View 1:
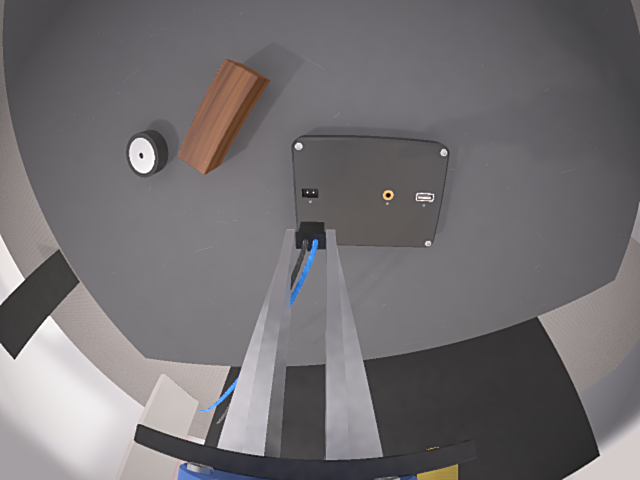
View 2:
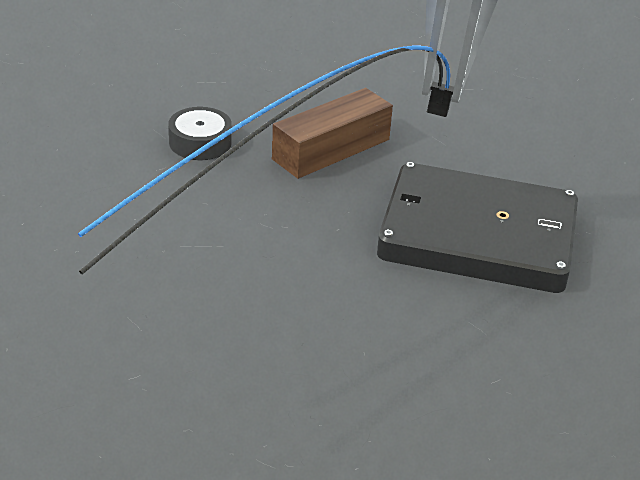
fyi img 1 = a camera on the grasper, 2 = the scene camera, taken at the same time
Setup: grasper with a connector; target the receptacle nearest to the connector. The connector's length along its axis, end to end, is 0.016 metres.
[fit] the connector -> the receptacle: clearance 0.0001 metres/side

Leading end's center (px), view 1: (312, 227)
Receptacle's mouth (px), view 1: (310, 193)
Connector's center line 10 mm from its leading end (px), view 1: (311, 235)
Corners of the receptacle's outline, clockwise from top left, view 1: (301, 188), (318, 188), (318, 197), (302, 197)
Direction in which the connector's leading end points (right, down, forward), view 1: [0.02, -0.40, 0.92]
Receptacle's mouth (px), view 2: (410, 198)
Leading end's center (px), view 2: (437, 112)
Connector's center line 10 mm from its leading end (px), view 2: (440, 96)
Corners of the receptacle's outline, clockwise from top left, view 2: (401, 193), (421, 196), (419, 203), (399, 200)
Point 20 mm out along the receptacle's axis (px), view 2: (414, 170)
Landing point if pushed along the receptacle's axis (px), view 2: (426, 197)
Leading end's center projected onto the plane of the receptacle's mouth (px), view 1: (322, 188)
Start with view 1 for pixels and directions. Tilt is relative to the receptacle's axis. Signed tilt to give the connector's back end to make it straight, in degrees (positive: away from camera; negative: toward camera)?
+8°
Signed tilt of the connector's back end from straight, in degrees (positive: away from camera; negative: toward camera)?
-8°
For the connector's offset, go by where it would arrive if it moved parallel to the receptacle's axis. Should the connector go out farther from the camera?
Yes
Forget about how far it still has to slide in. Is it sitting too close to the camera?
Yes
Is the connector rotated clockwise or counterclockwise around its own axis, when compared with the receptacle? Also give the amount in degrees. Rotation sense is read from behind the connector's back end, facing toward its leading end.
2° clockwise
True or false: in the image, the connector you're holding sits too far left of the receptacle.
False
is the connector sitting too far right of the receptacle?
yes
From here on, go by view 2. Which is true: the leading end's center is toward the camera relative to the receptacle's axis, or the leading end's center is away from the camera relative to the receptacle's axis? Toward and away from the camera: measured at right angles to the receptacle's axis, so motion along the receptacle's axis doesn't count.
Away
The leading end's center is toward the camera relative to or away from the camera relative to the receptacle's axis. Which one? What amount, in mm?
3 mm away
